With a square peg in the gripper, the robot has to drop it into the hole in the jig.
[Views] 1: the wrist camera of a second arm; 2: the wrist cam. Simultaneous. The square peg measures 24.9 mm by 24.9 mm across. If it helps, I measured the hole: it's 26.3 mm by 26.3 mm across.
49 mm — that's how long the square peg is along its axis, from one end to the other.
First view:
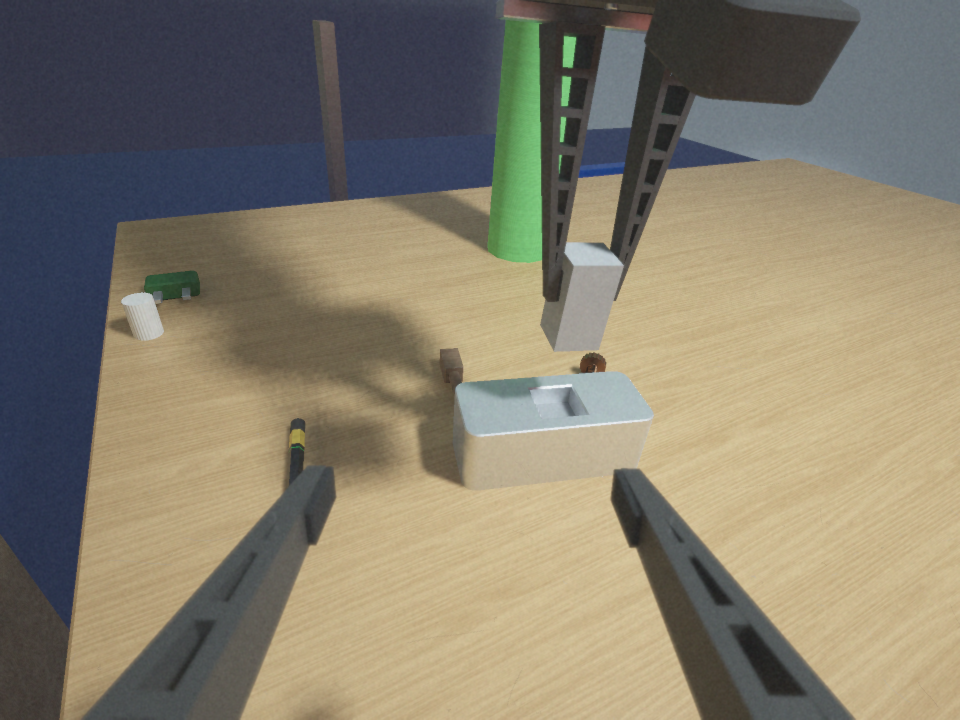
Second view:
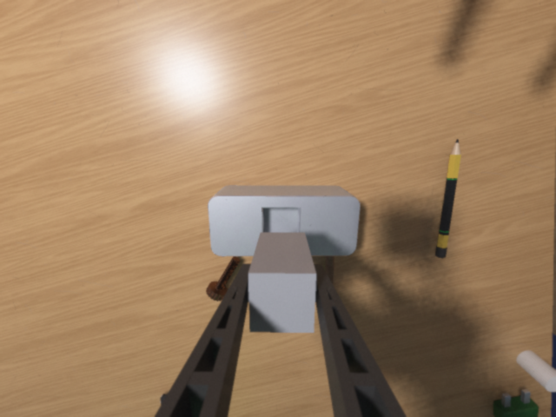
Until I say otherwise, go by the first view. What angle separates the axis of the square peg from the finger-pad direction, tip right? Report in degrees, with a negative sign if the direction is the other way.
0
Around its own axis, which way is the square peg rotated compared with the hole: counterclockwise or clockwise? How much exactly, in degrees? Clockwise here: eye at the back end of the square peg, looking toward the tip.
0°
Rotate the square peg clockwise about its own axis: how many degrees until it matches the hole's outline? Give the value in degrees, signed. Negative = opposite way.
0
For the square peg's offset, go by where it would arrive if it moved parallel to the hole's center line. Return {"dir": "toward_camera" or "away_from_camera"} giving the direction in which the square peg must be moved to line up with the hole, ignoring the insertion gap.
{"dir": "toward_camera"}
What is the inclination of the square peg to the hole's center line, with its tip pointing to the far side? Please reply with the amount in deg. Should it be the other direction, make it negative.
2
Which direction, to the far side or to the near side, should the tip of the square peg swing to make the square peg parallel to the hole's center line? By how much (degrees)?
near side, 2°
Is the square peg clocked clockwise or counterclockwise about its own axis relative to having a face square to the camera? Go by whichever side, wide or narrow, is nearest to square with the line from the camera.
counterclockwise
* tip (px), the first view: (568, 337)
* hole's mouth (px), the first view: (557, 400)
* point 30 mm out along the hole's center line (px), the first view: (565, 358)
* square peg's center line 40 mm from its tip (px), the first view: (585, 270)
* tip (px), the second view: (282, 253)
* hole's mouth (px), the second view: (281, 225)
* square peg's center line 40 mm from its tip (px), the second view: (282, 290)
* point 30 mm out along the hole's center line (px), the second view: (282, 241)
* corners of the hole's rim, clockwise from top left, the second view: (263, 208), (299, 208), (298, 242), (263, 242)
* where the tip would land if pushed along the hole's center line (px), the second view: (280, 228)
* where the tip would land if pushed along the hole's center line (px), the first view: (557, 398)
